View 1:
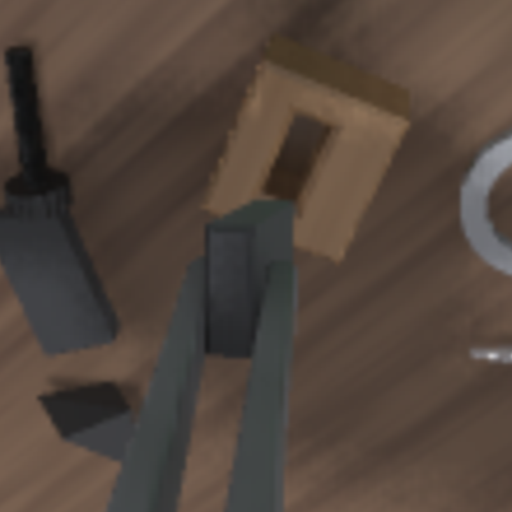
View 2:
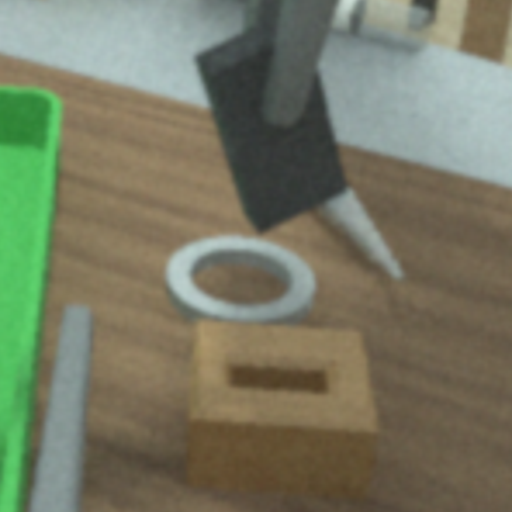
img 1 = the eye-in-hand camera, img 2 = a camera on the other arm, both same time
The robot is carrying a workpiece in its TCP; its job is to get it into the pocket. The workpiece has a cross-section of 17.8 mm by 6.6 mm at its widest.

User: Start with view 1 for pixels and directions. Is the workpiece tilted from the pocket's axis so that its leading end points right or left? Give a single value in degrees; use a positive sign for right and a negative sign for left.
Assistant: 8
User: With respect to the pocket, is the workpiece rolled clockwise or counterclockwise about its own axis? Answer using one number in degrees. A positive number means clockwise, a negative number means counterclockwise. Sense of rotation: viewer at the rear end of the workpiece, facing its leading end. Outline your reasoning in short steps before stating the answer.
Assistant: Across its leading end, its midline runs from [272, 303] to [275, 205]
Matched to the pocket, that would run from [253, 298] to [294, 210]
So it's rolled about 23° counterclockwise
Final answer: -23
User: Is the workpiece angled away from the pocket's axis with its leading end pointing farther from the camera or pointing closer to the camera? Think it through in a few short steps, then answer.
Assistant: Leading end at [273, 254]
30 mm back along its center line: [237, 285]
If it were straight, that would be at [251, 359]
The difference has a component of 61.6 px closer to the camera
At about 5.97 px/mm, that's 61.6 / 5.97 = 10.3 mm
Its rear end leans asin(10.3 / 30) = 20° that way, so its leading end points farther from the camera
Final answer: Farther
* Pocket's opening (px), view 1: [295, 163]
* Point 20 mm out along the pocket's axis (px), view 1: [284, 211]
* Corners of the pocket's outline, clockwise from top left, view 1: [295, 114], [332, 130], [295, 210], [259, 195]
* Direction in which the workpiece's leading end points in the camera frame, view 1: [0.05, 0.03, 1.00]
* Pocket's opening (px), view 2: [280, 373]
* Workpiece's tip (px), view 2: [296, 206]
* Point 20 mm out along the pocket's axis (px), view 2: [291, 285]
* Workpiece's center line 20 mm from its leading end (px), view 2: [272, 118]
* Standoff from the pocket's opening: 36.8 mm
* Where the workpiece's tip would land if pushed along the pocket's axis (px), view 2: [276, 374]
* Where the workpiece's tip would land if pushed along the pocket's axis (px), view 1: [294, 159]
